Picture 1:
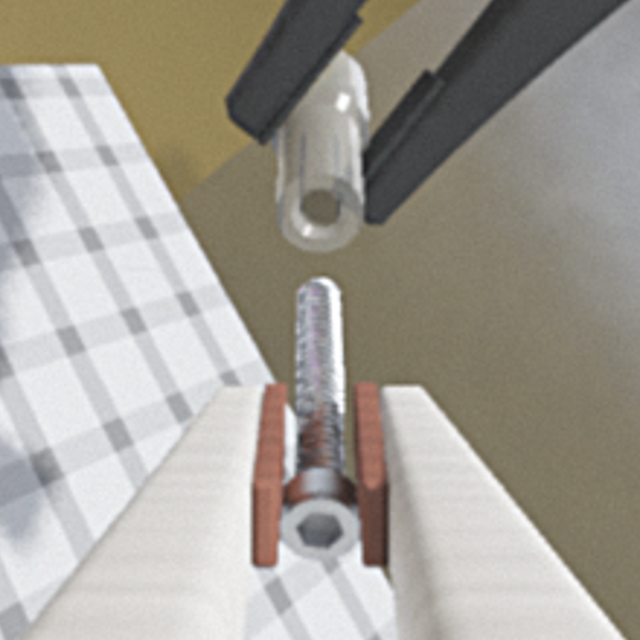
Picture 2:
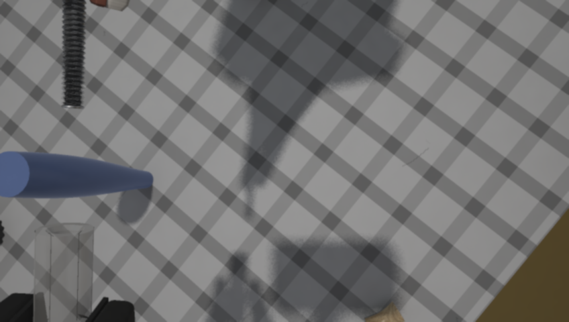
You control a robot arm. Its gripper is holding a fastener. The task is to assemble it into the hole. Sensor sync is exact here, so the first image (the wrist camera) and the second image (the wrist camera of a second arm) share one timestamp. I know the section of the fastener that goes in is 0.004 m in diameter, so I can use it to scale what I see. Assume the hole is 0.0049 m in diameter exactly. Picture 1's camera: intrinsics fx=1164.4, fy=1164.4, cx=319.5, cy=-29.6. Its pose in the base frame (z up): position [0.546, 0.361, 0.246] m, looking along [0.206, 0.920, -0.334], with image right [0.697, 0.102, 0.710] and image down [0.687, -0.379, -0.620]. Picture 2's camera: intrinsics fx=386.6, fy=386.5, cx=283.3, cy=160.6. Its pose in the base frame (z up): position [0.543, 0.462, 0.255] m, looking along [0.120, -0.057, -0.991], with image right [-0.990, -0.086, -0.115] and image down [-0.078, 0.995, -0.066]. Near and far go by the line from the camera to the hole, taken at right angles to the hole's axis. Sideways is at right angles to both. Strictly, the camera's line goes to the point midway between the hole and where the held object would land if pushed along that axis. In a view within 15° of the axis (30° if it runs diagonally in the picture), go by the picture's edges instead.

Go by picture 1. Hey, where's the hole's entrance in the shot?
(319, 213)

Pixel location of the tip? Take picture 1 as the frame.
(318, 295)

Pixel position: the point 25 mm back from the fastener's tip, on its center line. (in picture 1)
(319, 482)

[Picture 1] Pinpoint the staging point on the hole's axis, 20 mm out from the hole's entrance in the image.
(319, 310)

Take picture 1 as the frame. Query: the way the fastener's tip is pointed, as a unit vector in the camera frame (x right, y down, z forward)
[0.00, -0.30, 0.96]

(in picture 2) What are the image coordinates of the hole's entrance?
(65, 229)

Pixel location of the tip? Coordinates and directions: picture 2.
(72, 108)

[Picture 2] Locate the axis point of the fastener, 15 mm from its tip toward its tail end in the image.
(74, 25)

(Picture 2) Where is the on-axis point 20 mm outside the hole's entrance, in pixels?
(67, 128)

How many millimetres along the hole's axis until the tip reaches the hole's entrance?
23.8 mm

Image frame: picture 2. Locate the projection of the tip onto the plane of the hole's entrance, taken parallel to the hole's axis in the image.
(70, 234)

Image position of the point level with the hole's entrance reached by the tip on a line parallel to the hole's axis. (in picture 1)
(318, 181)

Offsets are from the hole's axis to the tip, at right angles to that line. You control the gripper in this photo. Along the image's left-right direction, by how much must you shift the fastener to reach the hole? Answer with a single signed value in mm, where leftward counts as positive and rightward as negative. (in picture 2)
+0.8 mm

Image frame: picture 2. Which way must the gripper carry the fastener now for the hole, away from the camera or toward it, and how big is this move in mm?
Away from the camera, 4.0 mm.

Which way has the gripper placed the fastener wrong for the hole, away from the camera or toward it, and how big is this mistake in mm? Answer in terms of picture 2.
Toward the camera, 4.0 mm.

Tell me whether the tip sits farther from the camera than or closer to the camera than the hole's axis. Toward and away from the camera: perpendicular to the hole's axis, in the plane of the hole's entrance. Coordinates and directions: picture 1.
Closer

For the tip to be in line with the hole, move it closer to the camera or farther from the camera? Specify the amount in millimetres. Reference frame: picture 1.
Farther, 4.1 mm
